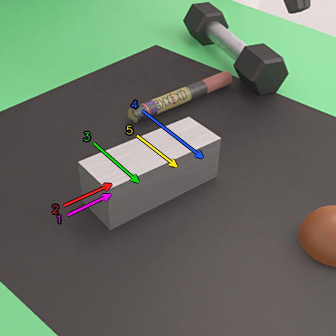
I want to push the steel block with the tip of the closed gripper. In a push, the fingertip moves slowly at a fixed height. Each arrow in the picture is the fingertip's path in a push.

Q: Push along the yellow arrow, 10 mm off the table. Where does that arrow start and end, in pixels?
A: From (137, 136) to (176, 165)

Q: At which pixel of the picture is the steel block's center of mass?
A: (152, 169)

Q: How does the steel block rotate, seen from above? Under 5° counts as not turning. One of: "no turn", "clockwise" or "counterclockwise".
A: clockwise
